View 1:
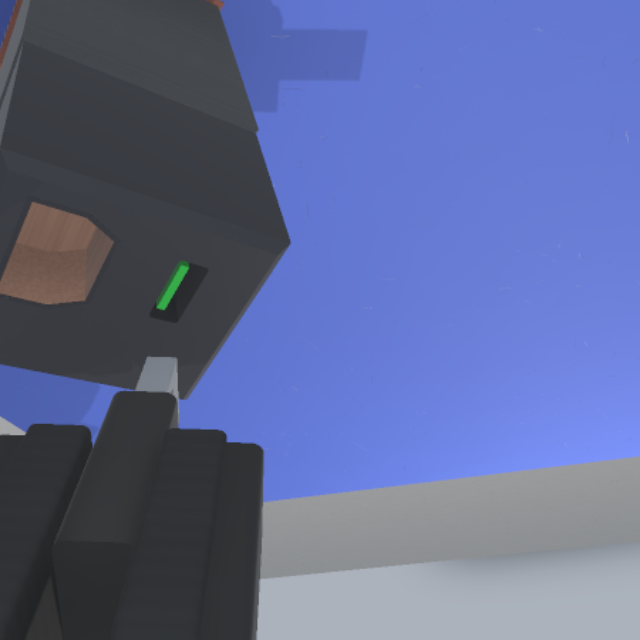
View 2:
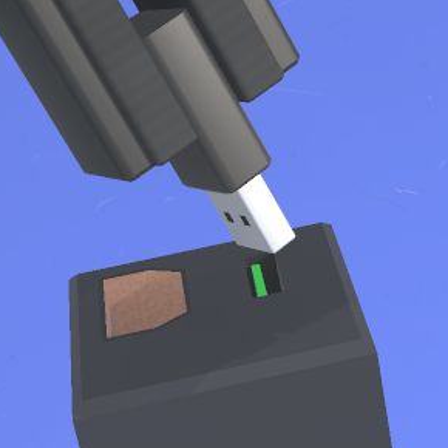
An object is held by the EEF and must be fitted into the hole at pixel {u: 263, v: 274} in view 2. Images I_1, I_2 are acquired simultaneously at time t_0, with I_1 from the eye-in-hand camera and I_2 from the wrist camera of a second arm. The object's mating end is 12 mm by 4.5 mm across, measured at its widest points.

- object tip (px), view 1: (163,389)
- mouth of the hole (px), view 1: (178,293)
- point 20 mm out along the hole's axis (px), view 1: (189,392)
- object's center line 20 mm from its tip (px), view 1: (136,481)
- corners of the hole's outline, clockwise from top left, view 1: (179,259), (210,268), (176,323), (147,316)
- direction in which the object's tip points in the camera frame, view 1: [0.01, -0.41, 0.91]
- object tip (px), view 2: (266,241)
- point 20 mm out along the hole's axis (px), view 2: (242,162)
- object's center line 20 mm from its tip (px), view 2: (201,129)
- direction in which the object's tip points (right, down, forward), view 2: [0.46, 0.84, 0.30]
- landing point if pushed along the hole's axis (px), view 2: (278,305)
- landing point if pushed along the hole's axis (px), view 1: (159,336)

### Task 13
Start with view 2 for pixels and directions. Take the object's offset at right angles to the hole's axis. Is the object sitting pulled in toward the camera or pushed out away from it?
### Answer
Pulled in toward the camera, 9.8 mm.

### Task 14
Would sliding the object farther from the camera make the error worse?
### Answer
No

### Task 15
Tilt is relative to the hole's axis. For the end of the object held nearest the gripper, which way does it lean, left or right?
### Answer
left

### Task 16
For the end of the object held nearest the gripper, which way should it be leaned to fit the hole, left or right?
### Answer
right

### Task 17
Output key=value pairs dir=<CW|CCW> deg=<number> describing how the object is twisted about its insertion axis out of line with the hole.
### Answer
dir=CCW deg=26

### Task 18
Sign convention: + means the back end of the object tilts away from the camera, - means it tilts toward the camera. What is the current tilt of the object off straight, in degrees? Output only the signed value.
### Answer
+8

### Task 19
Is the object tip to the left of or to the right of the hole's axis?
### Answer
right

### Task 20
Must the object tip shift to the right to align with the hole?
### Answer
no
